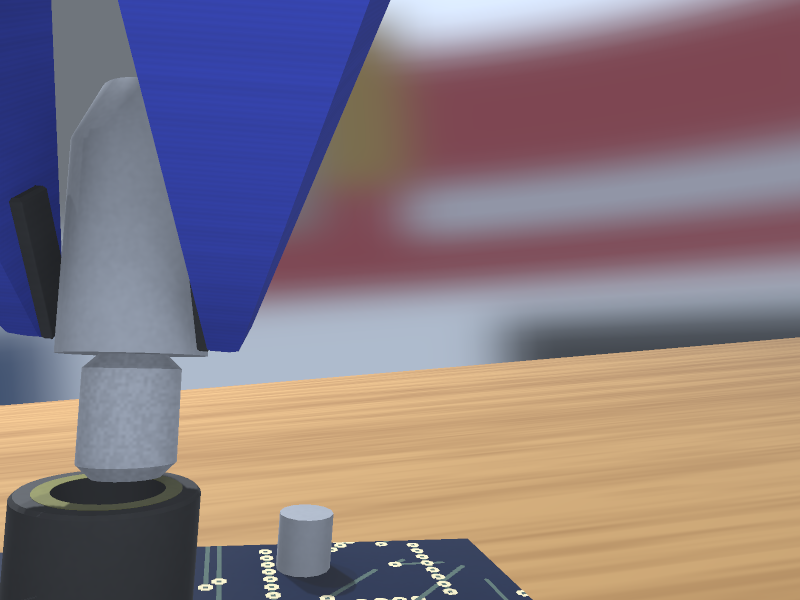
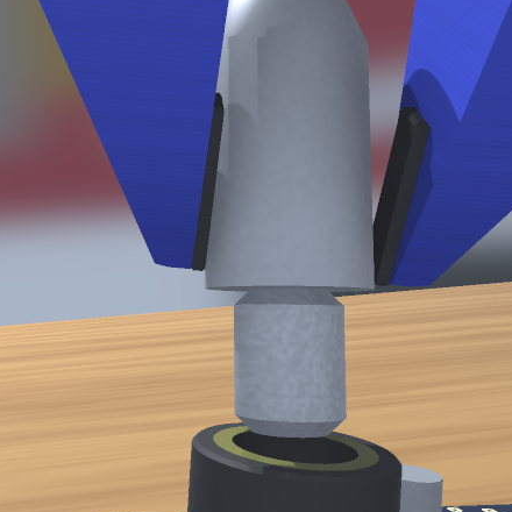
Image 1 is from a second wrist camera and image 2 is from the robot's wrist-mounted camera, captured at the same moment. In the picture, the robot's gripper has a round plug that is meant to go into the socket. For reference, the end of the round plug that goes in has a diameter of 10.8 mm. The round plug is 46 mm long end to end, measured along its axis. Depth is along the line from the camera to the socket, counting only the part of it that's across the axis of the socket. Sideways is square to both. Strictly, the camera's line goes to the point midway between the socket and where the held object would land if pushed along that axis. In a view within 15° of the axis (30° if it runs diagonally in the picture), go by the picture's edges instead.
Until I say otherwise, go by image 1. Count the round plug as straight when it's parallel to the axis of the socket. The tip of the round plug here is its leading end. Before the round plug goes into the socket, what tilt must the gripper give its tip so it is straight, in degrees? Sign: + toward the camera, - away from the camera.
-6°

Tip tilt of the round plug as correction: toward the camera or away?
As correction, the tip should be tilted 6° away from the camera.

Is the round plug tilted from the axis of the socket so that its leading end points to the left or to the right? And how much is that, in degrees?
right, 1°

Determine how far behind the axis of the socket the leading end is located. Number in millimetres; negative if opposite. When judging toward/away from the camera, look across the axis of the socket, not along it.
3.0

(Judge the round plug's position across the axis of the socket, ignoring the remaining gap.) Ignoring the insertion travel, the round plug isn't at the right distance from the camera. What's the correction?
Bring it closer to the camera.
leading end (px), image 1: [126, 476]
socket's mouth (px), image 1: [109, 489]
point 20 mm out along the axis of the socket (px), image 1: [124, 307]
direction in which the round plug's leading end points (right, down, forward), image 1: [-0.01, 0.99, -0.12]
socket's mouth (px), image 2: [294, 446]
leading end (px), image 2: [289, 431]
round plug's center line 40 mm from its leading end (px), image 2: [284, 41]
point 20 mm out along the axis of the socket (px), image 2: [306, 234]
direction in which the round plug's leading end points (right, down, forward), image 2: [-0.01, 0.99, -0.12]
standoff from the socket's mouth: 0.5 mm
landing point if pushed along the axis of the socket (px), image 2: [289, 437]
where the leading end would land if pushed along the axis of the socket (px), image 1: [125, 481]
